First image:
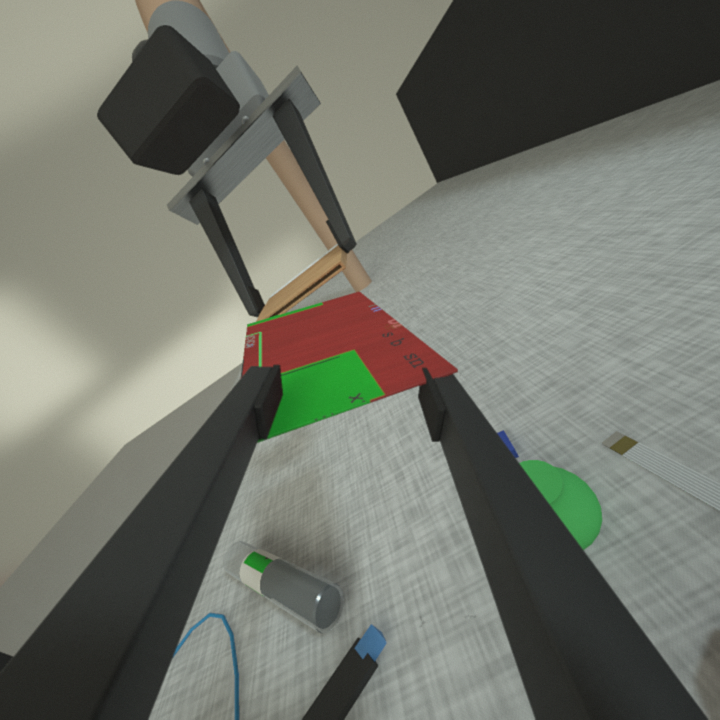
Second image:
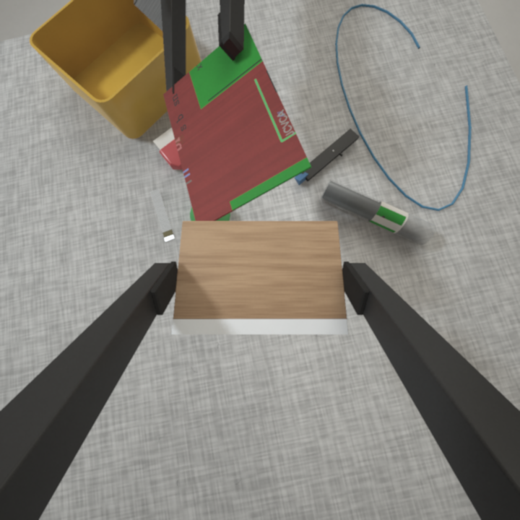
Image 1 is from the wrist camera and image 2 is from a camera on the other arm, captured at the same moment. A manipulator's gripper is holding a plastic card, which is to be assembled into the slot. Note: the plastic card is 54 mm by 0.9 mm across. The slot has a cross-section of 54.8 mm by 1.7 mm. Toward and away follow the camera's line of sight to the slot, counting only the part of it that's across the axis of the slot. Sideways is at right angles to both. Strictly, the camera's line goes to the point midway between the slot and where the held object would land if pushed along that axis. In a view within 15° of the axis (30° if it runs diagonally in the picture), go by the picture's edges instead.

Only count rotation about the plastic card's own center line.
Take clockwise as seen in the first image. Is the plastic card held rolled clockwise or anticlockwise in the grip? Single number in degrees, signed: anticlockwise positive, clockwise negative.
14

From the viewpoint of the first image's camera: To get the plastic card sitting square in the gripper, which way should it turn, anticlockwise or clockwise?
clockwise

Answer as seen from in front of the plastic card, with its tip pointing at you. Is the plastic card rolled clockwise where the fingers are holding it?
yes

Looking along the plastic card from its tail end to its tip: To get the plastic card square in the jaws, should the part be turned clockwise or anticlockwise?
clockwise
